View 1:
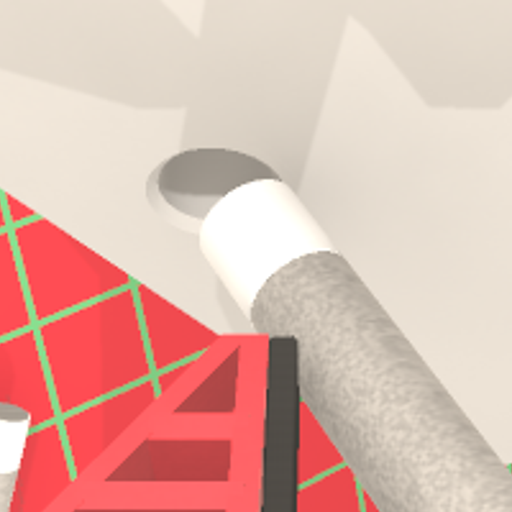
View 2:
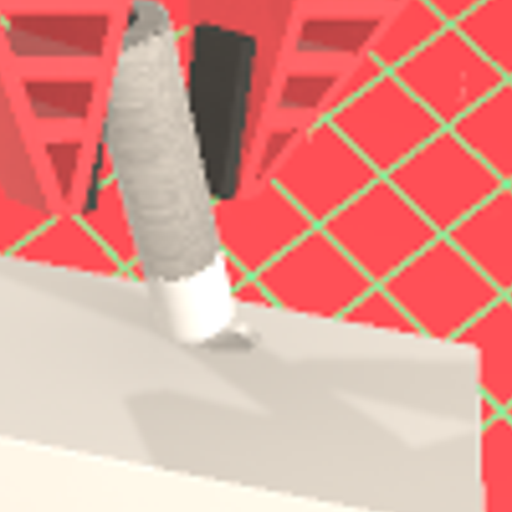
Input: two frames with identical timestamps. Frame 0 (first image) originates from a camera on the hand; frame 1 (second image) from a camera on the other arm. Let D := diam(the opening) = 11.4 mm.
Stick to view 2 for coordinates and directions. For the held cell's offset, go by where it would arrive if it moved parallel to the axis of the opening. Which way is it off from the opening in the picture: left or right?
Left
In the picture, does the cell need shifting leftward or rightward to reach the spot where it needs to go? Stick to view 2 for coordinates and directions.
It needs shifting rightward.
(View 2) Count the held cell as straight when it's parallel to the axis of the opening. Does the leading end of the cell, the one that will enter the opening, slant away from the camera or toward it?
away
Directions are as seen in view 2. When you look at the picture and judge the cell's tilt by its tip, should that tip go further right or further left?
The tip should go further left.
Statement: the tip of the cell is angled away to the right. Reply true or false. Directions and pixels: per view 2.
true
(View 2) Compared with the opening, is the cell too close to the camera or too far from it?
Too close
